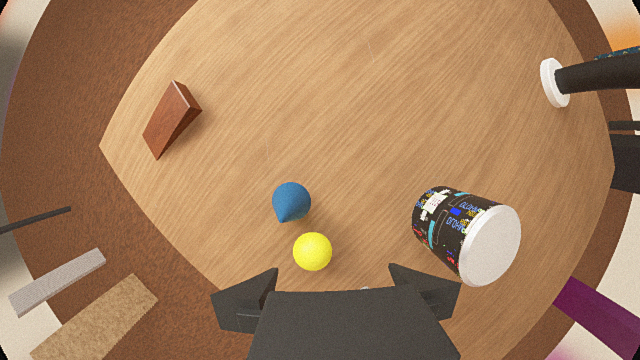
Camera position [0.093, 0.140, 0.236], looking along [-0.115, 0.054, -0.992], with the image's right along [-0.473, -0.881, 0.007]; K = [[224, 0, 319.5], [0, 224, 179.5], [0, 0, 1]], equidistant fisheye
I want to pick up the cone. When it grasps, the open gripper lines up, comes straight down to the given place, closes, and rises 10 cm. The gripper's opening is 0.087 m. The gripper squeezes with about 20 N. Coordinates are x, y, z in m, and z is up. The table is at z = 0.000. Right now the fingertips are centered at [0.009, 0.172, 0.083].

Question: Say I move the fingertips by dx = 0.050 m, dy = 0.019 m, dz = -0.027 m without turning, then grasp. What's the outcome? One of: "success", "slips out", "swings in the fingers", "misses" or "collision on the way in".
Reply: success
